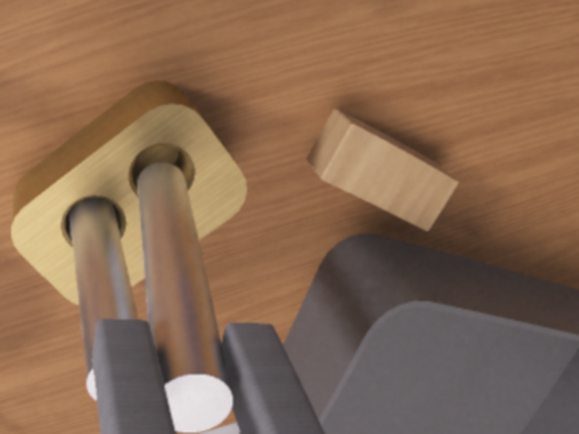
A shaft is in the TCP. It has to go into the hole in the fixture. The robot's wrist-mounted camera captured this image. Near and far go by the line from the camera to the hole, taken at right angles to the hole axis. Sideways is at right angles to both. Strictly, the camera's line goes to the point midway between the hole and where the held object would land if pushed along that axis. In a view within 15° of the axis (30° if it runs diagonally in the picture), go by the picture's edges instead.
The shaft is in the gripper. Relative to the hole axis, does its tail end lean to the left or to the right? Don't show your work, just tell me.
Left
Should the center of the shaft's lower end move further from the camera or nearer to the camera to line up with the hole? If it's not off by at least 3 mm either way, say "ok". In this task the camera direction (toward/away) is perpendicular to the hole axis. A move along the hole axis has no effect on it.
ok
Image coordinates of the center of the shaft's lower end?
(161, 184)
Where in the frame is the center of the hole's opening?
(162, 174)
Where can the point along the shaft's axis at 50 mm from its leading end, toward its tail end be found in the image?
(175, 277)
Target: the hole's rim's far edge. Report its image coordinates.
(171, 199)
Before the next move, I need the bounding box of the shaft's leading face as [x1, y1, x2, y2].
[137, 162, 185, 206]
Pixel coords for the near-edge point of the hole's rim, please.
(151, 149)
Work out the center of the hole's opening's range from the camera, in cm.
20.4 cm
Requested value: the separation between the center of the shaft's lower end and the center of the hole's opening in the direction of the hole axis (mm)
4.8 mm
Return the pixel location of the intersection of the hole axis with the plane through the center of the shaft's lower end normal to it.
(164, 181)
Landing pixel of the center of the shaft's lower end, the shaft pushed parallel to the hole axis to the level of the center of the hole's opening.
(158, 178)
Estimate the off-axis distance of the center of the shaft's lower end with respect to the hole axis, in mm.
1.5 mm
